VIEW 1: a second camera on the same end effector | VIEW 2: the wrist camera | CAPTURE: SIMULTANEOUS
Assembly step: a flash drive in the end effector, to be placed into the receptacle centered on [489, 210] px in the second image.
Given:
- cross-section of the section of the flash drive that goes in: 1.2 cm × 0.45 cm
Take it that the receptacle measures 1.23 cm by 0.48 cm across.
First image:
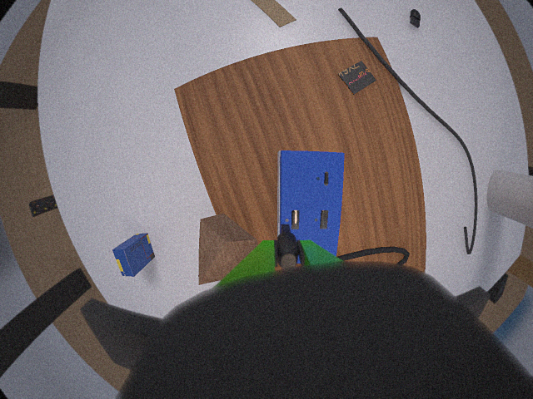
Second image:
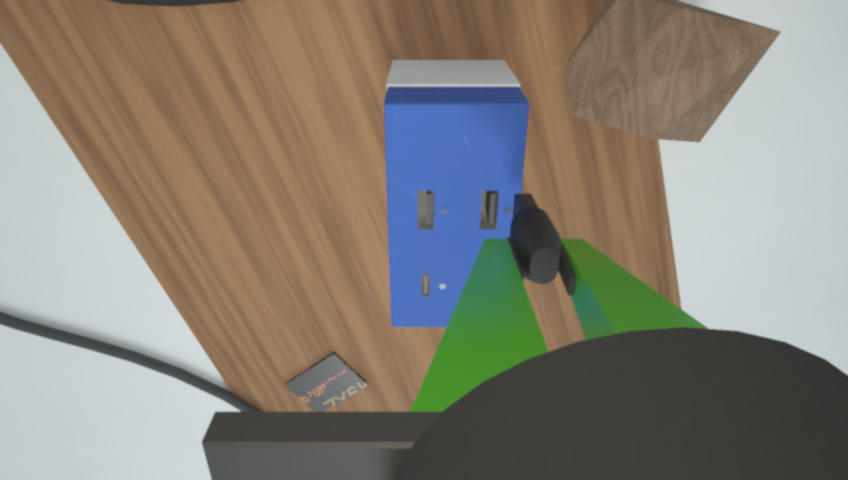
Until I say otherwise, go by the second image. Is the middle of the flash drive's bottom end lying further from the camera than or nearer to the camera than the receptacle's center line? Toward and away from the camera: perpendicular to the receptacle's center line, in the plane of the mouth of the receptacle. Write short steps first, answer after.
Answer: The second image: tip at x=521, y=214, receptacle at x=489, y=210
The first image: tip at x=285, y=233, receptacle at x=295, y=220
Let g be the gap along the axis, d the offset away from the second image's camera, and s the offset to the right in the second image
s ≈ 8.0 mm
In the second image it looks 3.0 mm out along the axis: 0.44 g + 0.9 d - 0.05 s = 3.0
In the first image it looks 5.2 mm out along the axis: 0.32 g - 0.95 d - 0.04 s = 5.2
Solving: g = 11.6 mm, d = -1.9 mm
=> nearer
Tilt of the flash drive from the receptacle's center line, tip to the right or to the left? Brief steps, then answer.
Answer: Tip at x=521, y=214
20 mm back along its center line: x=535, y=246
If it were straight, that would be at x=534, y=251
The difference has a component of 2.5 px to the right
At about 4.36 px/mm, that's 2.5 / 4.36 = 0.6 mm
Its back end leans asin(0.6 / 20) = 2° that way, so its tip points to the left
=> left
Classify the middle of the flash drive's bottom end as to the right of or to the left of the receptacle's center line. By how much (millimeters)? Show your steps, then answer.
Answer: Tip at x=521, y=214, receptacle at x=489, y=210
Gap along the axis ≈ 11.7 mm
Pushed straight in, it lands at x=514, y=196
Its miss has a component of 28.5 px to the right
Scale that way ≈ 3.54 px/mm
Offset = 28.5 / 3.54 = 8.1 mm
=> 8.1 mm right
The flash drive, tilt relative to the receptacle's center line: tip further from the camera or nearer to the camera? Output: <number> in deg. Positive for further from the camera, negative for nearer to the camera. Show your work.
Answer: If it were straight, the flash drive would be seen about 27° from end-on
It's seen about 24° from end-on
Its back end leans 27 - 24 = 3° nearer to the camera, so its tip points further from the camera
=> 3
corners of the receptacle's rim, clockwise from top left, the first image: x=291, y=210, x=299, y=210, x=298, y=229, x=291, y=229
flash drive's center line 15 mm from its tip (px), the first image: x=286, y=246
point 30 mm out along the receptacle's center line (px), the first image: x=302, y=239
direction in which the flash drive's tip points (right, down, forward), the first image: [0.01, -0.29, 0.96]
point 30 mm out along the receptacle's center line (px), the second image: x=502, y=263
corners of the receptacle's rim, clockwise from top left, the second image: x=481, y=190, x=499, y=190, x=496, y=229, x=479, y=229
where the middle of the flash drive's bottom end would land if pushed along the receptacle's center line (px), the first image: x=283, y=226
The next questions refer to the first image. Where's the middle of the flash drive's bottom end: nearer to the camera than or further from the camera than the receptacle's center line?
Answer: further
